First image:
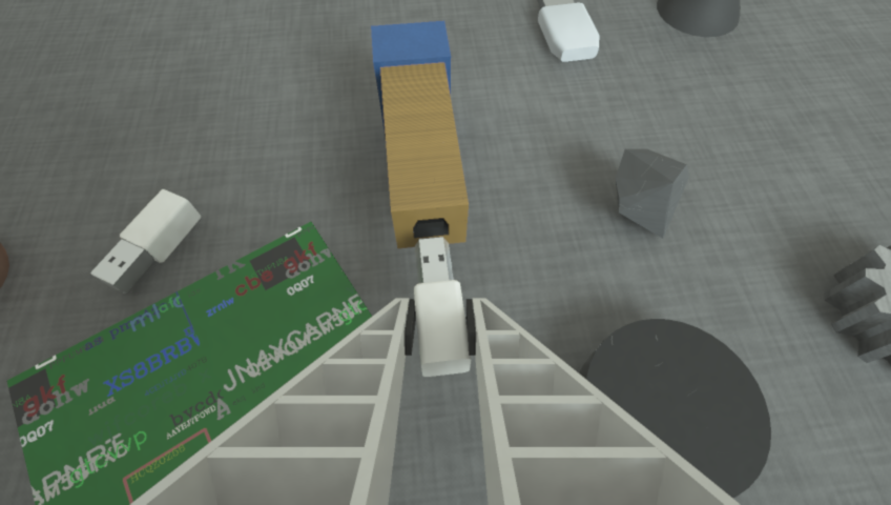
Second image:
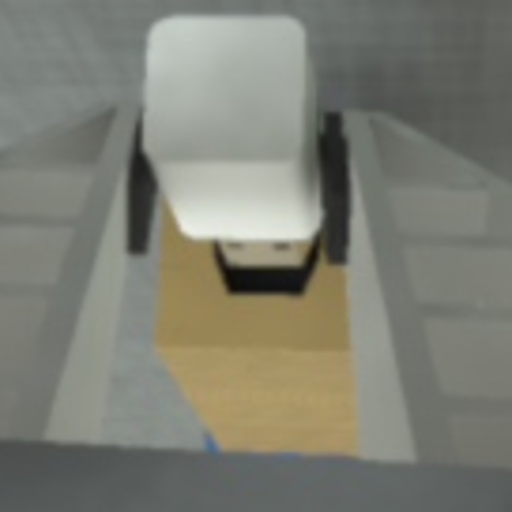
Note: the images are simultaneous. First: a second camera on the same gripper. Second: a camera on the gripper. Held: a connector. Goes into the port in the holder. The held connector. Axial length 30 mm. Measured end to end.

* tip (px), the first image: (431, 245)
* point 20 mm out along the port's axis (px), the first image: (440, 304)
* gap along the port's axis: 4.3 mm

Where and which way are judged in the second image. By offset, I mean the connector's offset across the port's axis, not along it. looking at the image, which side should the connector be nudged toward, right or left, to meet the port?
left

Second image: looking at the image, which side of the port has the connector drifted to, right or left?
right
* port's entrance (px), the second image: (266, 247)
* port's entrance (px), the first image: (431, 228)
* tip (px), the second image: (266, 221)
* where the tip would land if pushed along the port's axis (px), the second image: (271, 236)

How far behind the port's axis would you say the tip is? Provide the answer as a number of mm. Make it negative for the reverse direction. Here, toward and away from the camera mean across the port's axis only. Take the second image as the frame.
0.8

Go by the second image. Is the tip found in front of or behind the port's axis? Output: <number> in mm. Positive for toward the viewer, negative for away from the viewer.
-0.8
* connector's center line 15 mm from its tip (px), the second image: (247, 161)
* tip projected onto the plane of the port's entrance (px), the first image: (429, 230)
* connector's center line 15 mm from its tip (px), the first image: (438, 303)

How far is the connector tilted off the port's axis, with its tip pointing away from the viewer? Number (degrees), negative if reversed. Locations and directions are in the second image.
0.9
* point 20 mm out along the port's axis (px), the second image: (241, 167)
